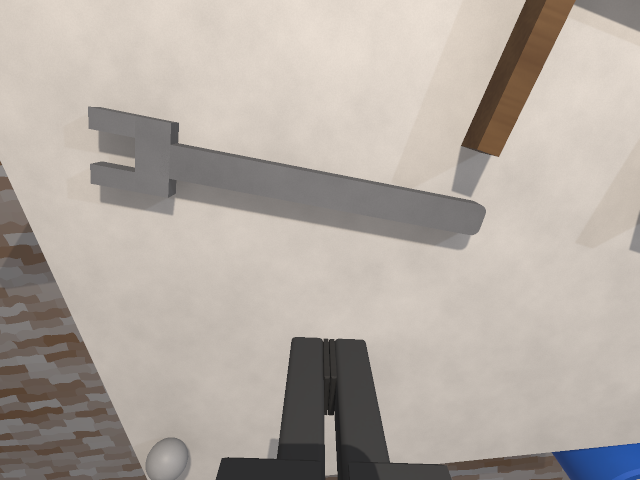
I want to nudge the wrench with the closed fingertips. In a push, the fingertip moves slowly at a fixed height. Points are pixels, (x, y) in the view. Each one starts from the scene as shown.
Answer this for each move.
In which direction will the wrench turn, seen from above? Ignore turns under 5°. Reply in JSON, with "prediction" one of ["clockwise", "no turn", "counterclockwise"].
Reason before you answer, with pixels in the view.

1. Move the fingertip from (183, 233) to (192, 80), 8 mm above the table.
Center of mass: (276, 180)
Looking along the push, its line passes 62 mm left of the center of mass.
Pushing on the left turns it clockwise.
Answer: {"prediction": "clockwise"}

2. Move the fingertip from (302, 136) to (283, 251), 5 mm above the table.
Center of mass: (276, 180)
Looking along the push, its line passes 13 mm left of the center of mass.
Pushing on the left turns it clockwise.
Answer: {"prediction": "clockwise"}

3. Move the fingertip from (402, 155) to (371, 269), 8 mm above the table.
Center of mass: (276, 180)
Looking along the push, its line passes 82 mm left of the center of mass.
Pushing on the left turns it clockwise.
Answer: {"prediction": "clockwise"}
